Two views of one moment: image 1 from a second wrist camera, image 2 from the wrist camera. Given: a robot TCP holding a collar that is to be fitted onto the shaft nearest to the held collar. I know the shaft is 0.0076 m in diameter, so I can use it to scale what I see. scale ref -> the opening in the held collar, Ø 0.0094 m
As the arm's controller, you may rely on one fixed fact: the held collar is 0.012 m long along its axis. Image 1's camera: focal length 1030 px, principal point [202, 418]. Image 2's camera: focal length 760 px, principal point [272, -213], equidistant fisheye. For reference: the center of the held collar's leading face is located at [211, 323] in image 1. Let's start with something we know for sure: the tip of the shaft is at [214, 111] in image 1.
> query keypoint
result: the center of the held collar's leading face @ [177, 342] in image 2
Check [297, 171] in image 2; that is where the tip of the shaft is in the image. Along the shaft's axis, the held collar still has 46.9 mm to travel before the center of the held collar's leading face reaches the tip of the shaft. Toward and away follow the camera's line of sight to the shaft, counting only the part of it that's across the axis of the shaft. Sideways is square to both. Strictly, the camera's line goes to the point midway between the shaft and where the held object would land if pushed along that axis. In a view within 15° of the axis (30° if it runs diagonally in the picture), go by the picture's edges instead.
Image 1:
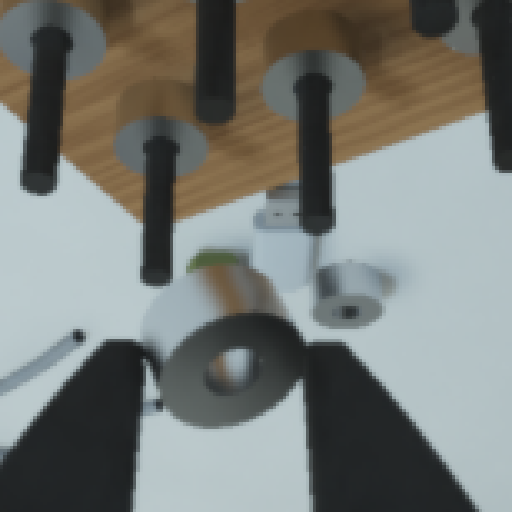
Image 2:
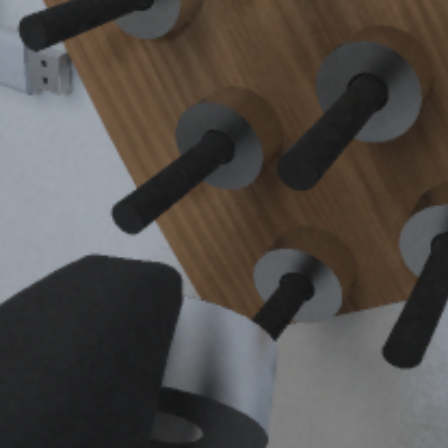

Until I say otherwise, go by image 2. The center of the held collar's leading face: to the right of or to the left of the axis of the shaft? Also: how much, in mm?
right, 4 mm

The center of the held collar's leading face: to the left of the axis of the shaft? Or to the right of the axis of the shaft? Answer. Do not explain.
right

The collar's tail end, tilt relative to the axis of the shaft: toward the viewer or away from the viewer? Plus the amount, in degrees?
away, 6°

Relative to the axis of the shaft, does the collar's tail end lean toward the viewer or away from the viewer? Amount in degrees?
away, 6°

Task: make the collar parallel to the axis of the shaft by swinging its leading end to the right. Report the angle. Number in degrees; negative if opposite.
26

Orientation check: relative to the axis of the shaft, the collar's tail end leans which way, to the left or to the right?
right

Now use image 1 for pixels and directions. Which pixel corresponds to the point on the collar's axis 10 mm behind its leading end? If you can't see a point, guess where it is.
[229, 364]

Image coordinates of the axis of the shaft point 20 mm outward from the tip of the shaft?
[213, 202]

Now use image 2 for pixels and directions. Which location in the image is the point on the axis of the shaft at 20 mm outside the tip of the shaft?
[243, 229]

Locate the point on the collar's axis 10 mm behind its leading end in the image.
[162, 412]

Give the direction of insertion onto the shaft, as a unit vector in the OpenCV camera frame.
[0.42, 0.00, 0.91]

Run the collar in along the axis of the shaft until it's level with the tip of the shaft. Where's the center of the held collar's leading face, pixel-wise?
[325, 177]

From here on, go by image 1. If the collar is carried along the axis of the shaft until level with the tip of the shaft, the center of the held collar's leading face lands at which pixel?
[214, 92]
